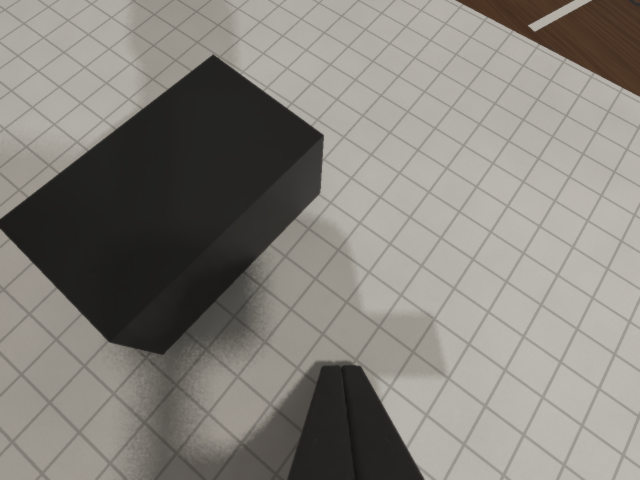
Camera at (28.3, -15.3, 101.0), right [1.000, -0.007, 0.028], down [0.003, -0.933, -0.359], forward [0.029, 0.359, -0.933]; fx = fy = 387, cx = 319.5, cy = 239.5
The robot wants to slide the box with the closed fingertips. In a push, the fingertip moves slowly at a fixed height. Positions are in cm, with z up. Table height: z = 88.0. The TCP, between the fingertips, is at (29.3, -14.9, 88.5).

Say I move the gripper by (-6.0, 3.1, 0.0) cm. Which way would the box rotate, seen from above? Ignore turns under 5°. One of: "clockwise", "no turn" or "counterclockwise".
clockwise

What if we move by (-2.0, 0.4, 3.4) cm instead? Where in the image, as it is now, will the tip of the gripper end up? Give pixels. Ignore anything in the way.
(265, 350)

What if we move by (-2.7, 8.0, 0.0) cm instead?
(263, 151)
